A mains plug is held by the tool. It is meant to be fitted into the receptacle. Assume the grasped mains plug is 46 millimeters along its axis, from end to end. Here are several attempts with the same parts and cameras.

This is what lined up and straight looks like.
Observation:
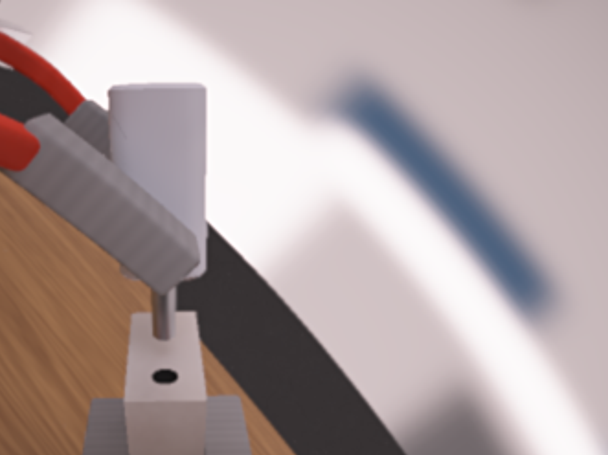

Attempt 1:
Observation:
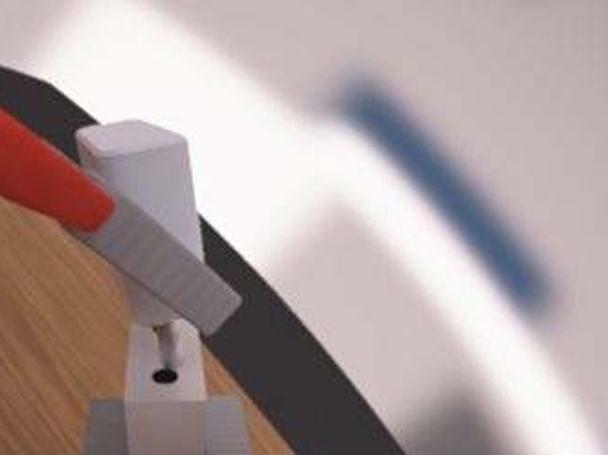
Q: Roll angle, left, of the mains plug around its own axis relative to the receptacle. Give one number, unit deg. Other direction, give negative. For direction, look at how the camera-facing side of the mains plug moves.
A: -15
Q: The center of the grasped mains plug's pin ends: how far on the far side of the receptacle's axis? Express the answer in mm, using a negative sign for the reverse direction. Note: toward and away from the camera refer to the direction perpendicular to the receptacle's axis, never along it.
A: 2.4
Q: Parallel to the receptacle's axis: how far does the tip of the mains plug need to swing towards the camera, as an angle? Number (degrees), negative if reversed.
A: 3
